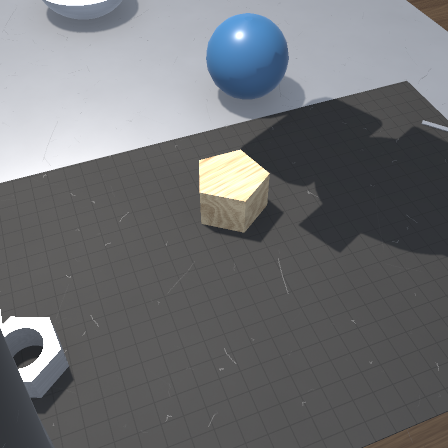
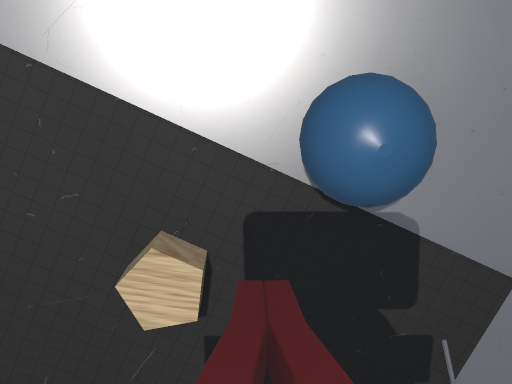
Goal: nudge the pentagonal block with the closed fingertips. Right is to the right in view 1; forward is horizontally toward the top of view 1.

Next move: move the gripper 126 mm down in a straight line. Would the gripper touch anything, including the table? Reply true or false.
false
